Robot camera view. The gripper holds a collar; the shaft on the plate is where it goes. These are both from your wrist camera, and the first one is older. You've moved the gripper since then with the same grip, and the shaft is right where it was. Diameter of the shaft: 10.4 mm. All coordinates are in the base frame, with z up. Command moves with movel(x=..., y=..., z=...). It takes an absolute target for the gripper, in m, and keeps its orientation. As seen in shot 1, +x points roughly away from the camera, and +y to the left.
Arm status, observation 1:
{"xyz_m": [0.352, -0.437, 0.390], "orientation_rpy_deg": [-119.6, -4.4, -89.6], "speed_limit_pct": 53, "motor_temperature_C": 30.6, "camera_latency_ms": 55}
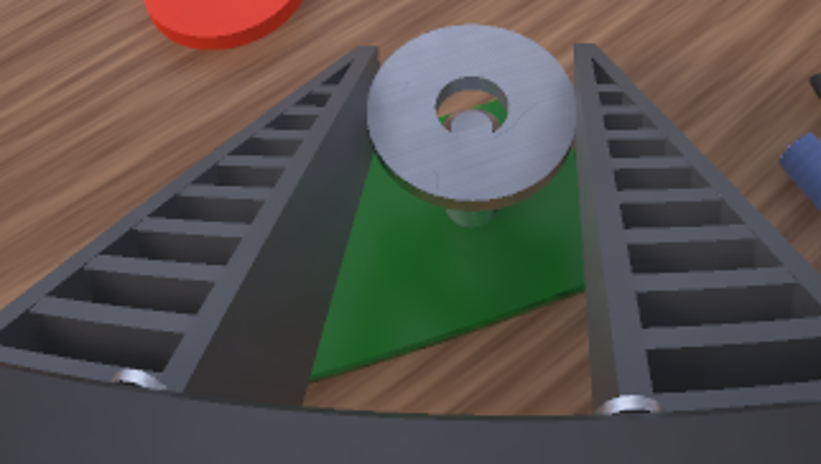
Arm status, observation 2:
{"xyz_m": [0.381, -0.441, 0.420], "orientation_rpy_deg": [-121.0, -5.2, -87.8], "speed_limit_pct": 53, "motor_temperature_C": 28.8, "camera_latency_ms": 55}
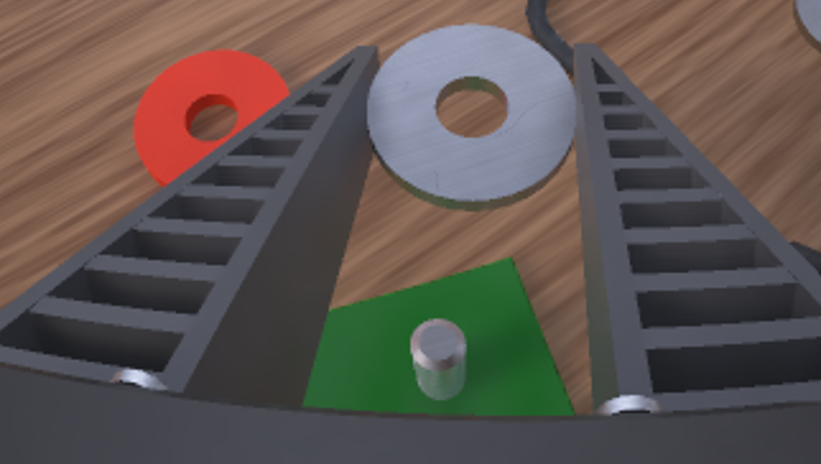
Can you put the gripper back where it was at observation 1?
movel(x=0.352, y=-0.437, z=0.390)
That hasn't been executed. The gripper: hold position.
movel(x=0.381, y=-0.441, z=0.420)
